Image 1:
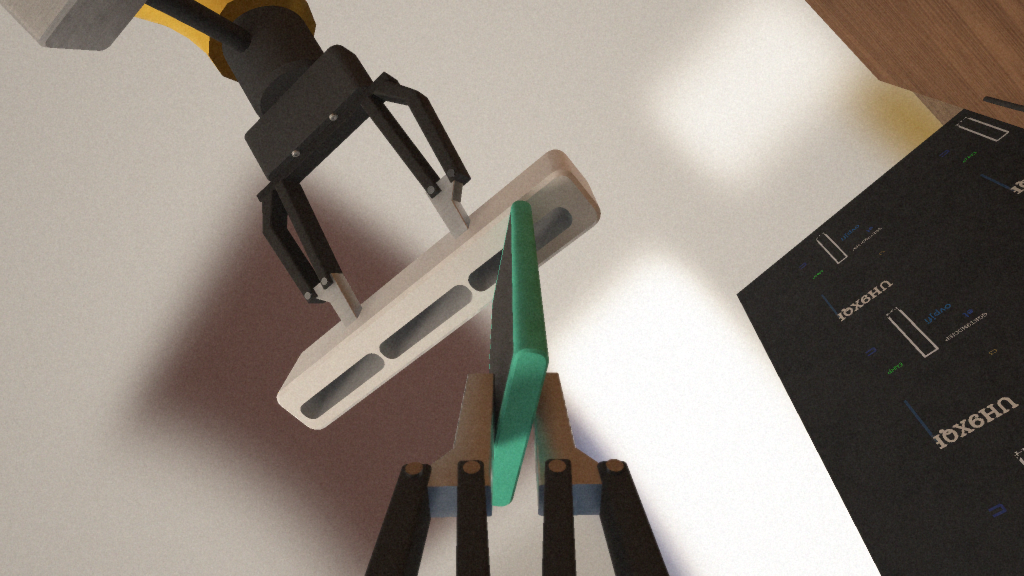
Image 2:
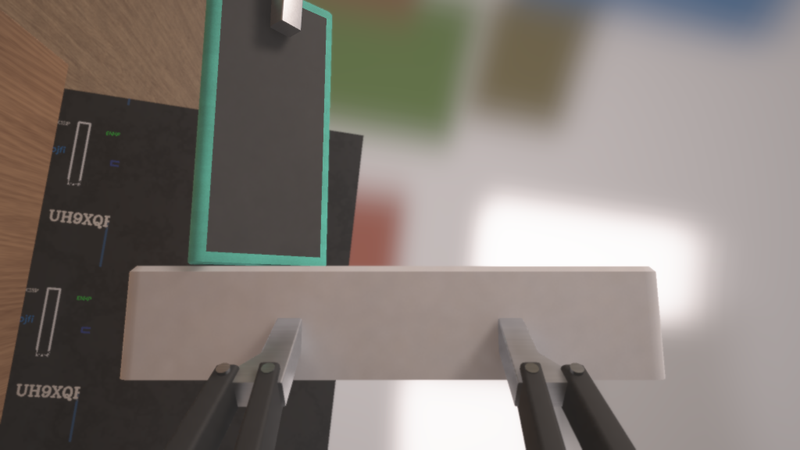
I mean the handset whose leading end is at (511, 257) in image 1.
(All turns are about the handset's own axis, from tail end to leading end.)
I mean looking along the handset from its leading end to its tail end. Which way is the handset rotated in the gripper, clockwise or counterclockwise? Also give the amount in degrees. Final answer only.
Counterclockwise, 12°
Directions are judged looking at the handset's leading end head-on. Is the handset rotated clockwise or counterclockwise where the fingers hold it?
Counterclockwise
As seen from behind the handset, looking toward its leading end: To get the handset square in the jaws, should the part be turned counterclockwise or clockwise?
Counterclockwise
